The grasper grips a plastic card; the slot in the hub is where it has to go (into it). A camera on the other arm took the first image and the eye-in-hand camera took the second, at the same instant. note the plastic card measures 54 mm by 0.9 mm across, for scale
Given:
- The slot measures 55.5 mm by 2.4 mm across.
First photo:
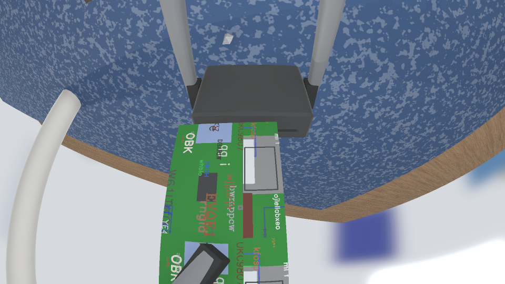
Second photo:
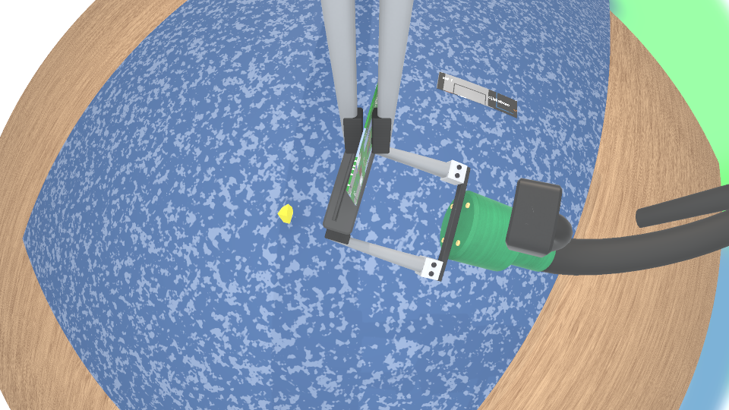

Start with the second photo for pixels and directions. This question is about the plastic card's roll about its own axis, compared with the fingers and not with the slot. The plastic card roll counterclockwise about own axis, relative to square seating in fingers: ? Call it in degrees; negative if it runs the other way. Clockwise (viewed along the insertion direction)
-15

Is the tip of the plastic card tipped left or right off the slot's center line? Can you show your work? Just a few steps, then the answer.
Tip at [365, 169]
50 mm back along its center line: [365, 151]
If it were straight, that would be at [371, 151]
The difference has a component of 6.3 px left
At about 1.83 px/mm, that's 6.3 / 1.83 = 3.4 mm
Its rear end leans asin(3.4 / 50) = 4° that way, so its tip points right
Answer: Right

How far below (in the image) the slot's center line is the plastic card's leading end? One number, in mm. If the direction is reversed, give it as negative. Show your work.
Tip at [365, 169], slot at [345, 183]
Gap along the axis ≈ 3.5 mm
Pushed straight in, it lands at [365, 170]
Its miss has a component of 13.2 px up in the image
Scale that way ≈ 1.35 px/mm
Offset = 13.2 / 1.35 = 9.8 mm
Answer: -9.8
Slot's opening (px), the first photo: [251, 131]
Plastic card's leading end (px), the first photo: [226, 123]
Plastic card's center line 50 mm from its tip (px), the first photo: [221, 218]
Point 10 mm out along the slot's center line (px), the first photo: [251, 145]
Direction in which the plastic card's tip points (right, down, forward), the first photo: [-0.02, -0.85, 0.53]
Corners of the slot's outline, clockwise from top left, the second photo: [354, 147], [357, 148], [335, 220], [332, 219]
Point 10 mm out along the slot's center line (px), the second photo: [345, 181]
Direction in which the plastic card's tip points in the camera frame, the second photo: [0.01, 0.07, 1.00]
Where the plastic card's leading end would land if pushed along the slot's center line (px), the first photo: [226, 118]
